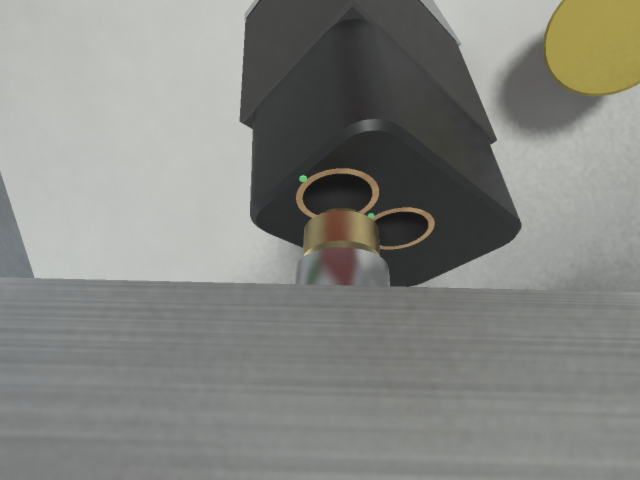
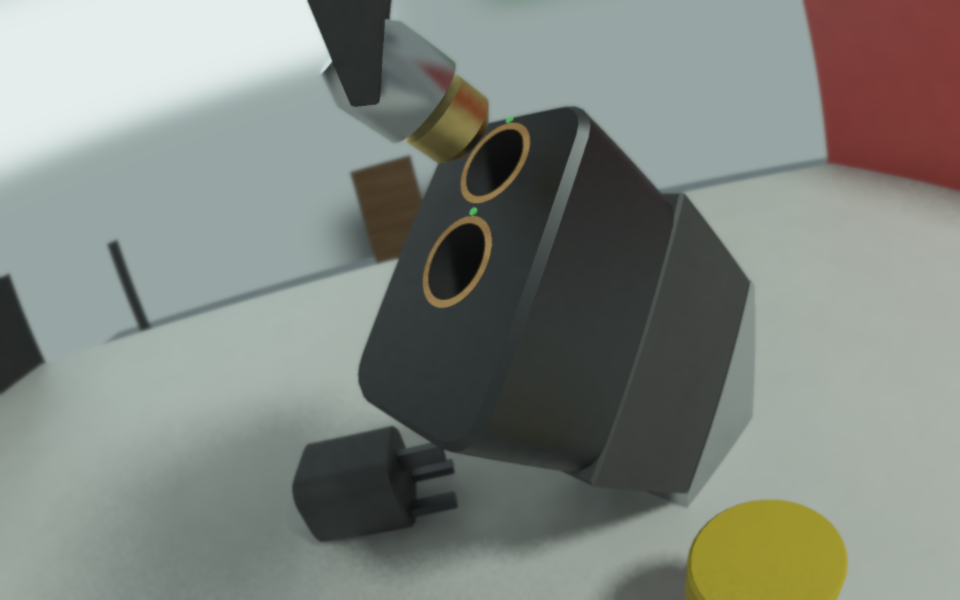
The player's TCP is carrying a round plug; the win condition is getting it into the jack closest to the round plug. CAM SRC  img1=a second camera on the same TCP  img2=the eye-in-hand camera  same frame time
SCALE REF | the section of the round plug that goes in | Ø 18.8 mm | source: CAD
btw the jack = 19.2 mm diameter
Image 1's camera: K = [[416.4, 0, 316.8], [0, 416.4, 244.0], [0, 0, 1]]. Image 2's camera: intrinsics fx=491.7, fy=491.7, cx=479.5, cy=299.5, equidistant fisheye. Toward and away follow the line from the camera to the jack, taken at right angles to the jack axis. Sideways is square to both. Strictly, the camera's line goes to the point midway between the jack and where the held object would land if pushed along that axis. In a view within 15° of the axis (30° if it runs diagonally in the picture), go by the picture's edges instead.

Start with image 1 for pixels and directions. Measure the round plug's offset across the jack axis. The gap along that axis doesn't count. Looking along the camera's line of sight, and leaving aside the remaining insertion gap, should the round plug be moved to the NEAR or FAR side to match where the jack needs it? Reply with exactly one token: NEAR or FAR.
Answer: FAR
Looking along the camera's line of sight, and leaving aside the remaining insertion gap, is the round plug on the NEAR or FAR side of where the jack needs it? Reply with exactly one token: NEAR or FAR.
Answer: NEAR
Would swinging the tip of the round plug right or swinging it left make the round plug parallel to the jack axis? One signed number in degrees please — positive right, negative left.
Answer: -5.0
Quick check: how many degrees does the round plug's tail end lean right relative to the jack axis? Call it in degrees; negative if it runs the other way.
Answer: -5.0
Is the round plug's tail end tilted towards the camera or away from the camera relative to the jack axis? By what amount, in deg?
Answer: 0.5° away
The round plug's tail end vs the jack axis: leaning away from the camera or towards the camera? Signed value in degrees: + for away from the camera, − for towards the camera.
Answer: 0.5
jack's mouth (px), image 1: [337, 197]
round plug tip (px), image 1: [341, 223]
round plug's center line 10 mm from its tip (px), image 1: [341, 257]
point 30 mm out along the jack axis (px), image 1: [348, 296]
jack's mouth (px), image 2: [493, 161]
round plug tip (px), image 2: [468, 135]
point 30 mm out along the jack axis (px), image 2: [395, 92]
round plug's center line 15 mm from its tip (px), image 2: [417, 98]
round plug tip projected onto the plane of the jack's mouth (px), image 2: [498, 157]
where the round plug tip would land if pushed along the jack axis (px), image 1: [337, 193]
